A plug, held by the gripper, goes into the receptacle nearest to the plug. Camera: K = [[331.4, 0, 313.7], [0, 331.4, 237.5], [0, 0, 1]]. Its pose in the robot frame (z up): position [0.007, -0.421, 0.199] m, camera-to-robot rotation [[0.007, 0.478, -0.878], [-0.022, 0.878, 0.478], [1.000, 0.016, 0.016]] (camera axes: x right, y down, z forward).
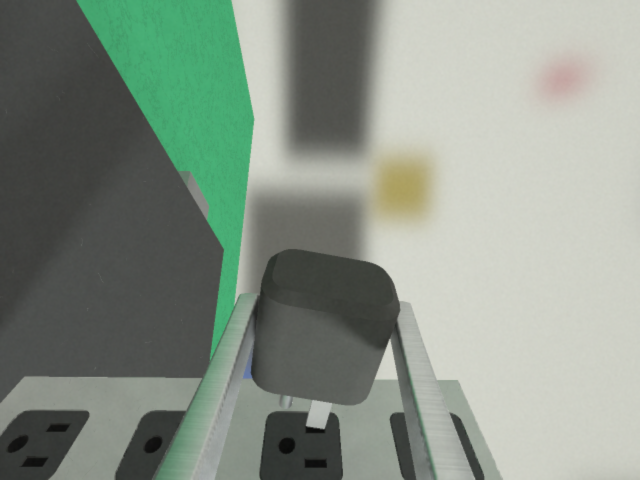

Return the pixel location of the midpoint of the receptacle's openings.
x=301, y=444
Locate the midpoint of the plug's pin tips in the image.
x=301, y=406
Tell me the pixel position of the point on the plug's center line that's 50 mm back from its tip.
x=328, y=292
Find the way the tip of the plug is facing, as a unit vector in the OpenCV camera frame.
[-0.17, 0.87, 0.46]
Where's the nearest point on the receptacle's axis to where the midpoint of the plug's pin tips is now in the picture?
x=302, y=405
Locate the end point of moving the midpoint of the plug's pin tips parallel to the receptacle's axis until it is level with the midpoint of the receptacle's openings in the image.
x=301, y=445
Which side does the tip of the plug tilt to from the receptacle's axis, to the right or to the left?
Left
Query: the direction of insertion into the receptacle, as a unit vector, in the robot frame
[0.00, 1.00, 0.00]
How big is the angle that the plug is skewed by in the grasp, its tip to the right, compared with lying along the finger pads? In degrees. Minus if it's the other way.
-8.5
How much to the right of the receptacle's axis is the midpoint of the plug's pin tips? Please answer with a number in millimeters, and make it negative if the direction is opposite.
-0.2
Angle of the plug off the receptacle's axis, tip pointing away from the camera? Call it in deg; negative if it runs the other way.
-0.7
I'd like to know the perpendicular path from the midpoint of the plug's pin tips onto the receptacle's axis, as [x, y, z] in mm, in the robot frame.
[-0.2, 0.0, 0.2]
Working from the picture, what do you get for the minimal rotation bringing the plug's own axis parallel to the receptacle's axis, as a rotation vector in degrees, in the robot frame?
[9, 0, 1]
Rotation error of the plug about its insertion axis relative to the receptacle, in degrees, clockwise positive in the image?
+3.6
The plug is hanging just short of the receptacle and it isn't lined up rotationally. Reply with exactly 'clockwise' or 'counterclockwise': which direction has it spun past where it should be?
clockwise
